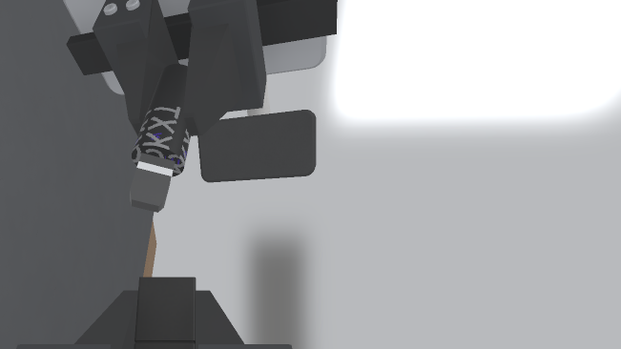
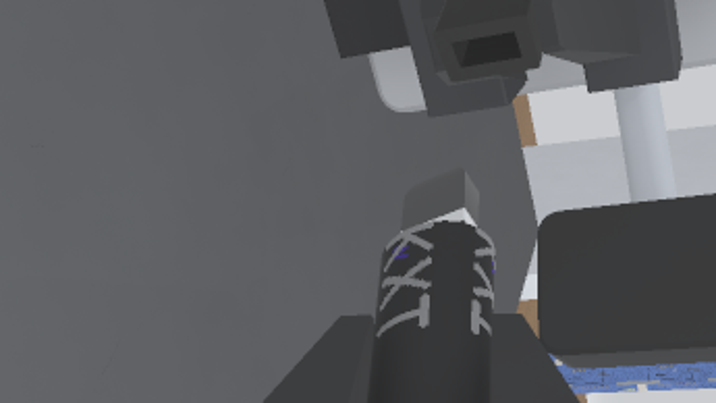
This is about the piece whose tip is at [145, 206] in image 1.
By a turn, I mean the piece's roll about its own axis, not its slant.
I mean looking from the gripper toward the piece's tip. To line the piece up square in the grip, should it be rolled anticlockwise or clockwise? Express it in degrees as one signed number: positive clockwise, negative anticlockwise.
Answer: 26

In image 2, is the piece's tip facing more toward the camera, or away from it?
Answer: Away

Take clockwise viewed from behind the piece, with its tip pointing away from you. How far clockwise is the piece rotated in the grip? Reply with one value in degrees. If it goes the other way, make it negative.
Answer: -26

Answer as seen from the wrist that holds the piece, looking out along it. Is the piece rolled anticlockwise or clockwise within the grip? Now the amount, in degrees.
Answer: Anticlockwise, 26 degrees
